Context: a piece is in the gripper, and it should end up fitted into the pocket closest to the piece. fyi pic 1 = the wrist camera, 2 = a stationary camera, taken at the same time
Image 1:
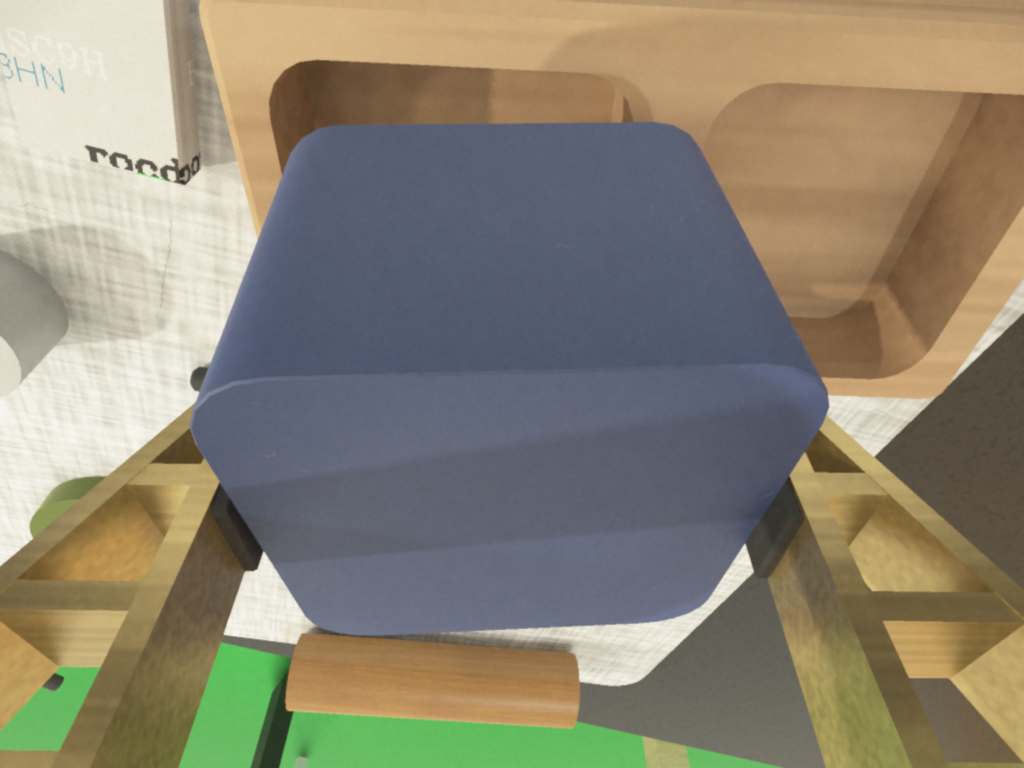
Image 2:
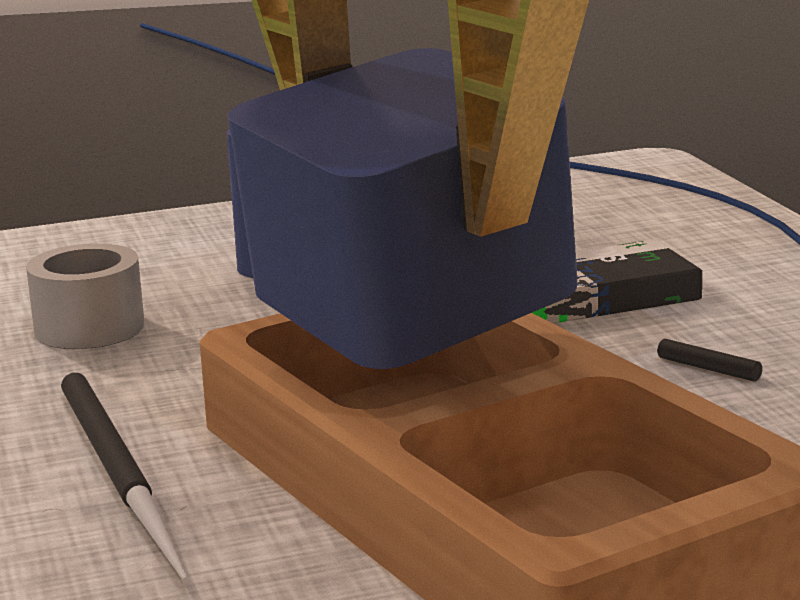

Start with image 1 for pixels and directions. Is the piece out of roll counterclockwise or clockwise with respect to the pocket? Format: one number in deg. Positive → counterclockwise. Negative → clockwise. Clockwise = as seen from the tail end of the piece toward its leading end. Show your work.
Across its leading end, its midline runs from (321, 300) to (671, 292)
Matched to the pocket, that would run from (319, 295) to (670, 297)
So it's rolled about 2° counterclockwise
So: 2
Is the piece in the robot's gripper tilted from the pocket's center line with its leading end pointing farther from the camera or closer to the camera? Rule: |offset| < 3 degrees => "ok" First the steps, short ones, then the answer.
If it were straight, the piece would be seen about 33° from end-on
It's seen about 40° from end-on
Its tail end leans 40 - 33 = 7° farther from the camera, so its leading end points closer to the camera
So: Closer
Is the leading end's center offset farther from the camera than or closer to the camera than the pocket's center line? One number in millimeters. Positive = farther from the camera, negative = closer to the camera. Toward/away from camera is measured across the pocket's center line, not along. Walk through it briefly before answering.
Image 1: leading end at (498, 296), pocket at (454, 241)
Image 2: leading end at (413, 288), pocket at (400, 344)
Let g be the gap along the axis, d the offset away from image 1's camera, and s the offset to the right in image 1
s ≈ 8.1 mm
In image 1 it looks 7.1 mm out along the axis: 0.48 g + 0.87 d - 0.07 s = 7.1
In image 2 it looks 12.0 mm out along the axis: 0.93 g - 0.16 d - 0.34 s = 12.0
Solving: g = 15.9 mm, d = 0.1 mm
So: 0.1
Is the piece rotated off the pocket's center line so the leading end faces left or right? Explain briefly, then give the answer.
Leading end at (498, 296)
30 mm back along its center line: (507, 453)
If it were straight, that would be at (493, 435)
The difference has a component of 17.1 px right
At about 8.17 px/mm, that's 17.1 / 8.17 = 2.1 mm
Its tail end leans asin(2.1 / 30) = 4° that way, so its leading end points left
So: Left
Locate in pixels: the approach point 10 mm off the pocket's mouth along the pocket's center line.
(450, 271)
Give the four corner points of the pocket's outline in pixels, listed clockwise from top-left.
(256, 56), (643, 75), (591, 368), (321, 358)
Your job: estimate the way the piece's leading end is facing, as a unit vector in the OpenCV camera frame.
[-0.05, -0.75, 0.66]
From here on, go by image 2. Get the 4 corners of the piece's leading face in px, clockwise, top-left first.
(241, 288), (445, 212), (593, 287), (376, 378)
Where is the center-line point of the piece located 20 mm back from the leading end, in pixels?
(404, 203)
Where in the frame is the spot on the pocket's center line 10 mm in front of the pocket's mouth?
(398, 302)
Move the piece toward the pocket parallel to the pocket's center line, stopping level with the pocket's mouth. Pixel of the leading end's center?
(416, 355)
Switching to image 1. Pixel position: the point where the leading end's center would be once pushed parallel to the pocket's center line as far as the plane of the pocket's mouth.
(500, 246)
